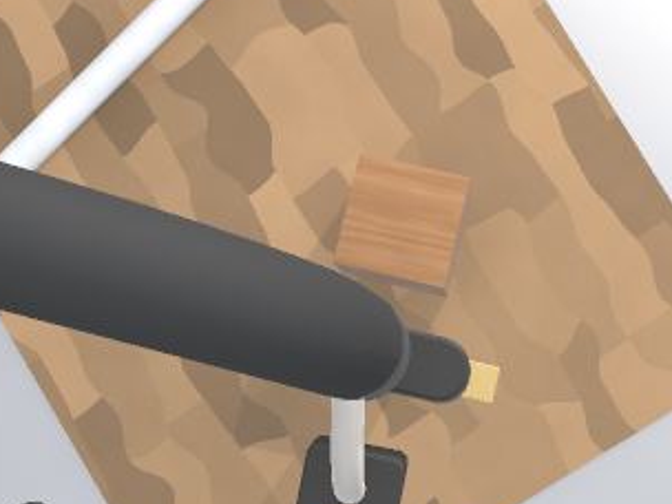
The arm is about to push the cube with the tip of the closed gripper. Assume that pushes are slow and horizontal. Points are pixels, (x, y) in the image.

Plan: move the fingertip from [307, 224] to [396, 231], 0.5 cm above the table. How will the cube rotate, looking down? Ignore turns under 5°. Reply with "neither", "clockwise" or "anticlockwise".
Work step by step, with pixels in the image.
In the image, it goes mostly right.
The center of mass is at [404, 226]. Projected to the push's height, it's at [406, 232].
The push's line passes through the center of mass.
Pushing right, through the center of mass, slides it with almost no turn.
Answer: neither
